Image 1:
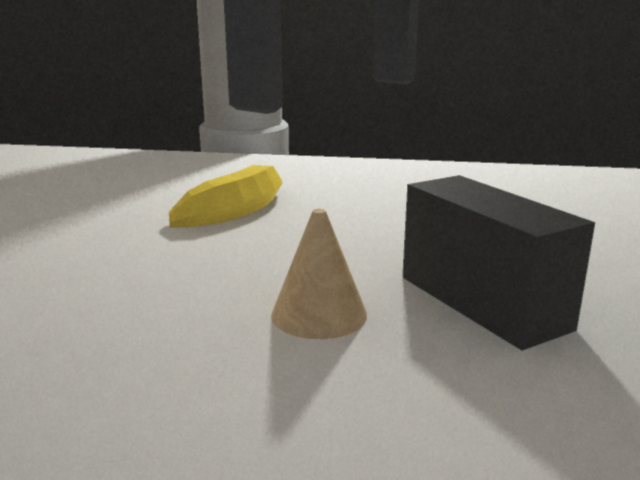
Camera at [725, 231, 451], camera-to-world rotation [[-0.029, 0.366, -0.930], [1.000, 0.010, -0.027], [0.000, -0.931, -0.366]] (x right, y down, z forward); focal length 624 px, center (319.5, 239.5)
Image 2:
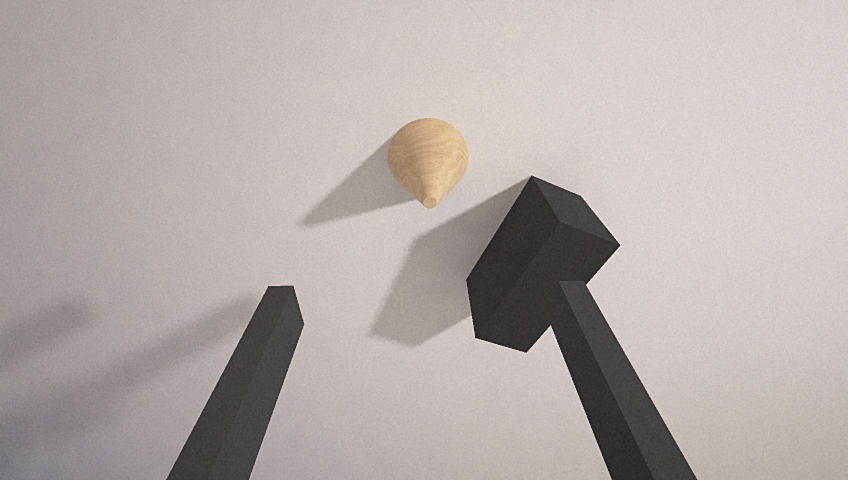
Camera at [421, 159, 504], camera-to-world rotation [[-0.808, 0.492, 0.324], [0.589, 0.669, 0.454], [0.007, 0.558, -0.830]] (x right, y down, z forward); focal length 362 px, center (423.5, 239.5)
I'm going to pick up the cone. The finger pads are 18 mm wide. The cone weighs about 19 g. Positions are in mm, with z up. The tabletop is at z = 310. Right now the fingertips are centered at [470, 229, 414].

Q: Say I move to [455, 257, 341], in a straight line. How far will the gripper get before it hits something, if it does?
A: About 57 mm

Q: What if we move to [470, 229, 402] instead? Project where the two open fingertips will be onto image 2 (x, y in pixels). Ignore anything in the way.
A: [309, 279] and [542, 276]

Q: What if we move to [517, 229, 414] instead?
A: [215, 355] and [438, 351]
